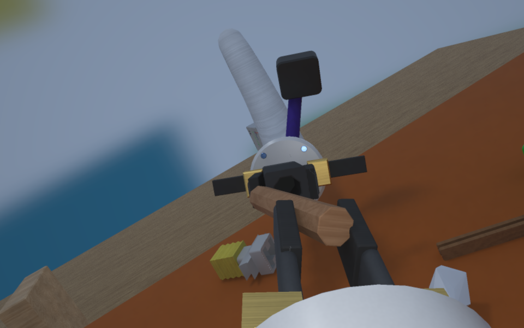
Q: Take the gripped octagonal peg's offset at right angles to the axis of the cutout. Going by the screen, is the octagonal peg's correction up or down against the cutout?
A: The correction is up on the screen.

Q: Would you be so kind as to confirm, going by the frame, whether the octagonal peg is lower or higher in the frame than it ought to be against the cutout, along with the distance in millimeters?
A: Lower, 4.0 mm

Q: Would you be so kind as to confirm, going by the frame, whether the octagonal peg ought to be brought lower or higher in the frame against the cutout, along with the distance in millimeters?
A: Higher, 4.0 mm

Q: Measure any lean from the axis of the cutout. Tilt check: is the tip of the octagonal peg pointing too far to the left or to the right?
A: left

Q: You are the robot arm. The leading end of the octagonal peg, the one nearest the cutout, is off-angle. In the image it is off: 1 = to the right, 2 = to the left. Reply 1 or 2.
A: 2

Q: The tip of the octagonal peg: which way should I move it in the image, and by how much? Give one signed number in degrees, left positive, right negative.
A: -16°

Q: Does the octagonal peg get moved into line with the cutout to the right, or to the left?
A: right

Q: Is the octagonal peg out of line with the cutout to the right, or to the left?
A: left

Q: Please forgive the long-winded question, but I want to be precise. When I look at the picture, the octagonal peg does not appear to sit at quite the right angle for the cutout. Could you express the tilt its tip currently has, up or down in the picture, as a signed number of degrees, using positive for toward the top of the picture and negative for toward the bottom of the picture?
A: -2°

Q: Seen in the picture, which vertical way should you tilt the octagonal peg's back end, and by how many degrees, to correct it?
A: Down, 2°

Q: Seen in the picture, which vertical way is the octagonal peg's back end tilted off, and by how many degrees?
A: Up, 2°
